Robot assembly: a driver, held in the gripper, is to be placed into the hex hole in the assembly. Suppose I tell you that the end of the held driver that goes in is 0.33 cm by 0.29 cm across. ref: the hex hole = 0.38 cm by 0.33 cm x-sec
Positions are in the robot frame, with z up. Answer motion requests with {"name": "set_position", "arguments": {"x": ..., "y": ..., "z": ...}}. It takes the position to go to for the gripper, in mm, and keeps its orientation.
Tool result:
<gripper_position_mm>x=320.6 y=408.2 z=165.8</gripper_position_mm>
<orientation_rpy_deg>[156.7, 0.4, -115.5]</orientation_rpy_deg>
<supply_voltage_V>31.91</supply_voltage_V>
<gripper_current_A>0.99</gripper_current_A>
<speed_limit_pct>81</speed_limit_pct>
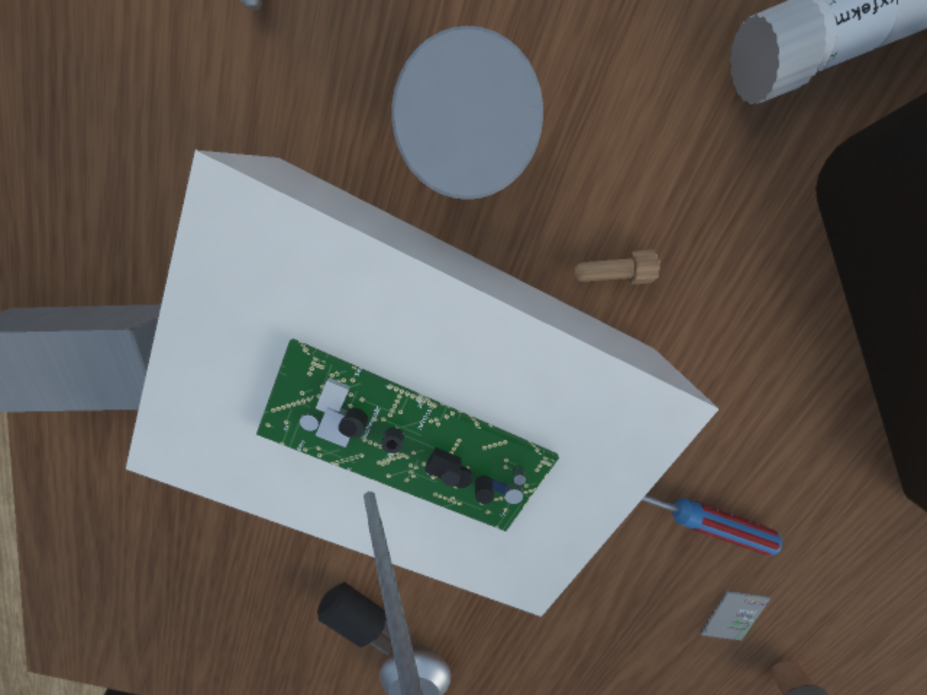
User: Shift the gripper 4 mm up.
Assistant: {"name": "set_position", "arguments": {"x": 320.6, "y": 408.2, "z": 169.8}}
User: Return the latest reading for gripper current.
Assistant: 0.99 A
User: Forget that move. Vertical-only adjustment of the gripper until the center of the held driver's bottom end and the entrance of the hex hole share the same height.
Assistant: {"name": "set_position", "arguments": {"x": 320.6, "y": 408.2, "z": 144.0}}
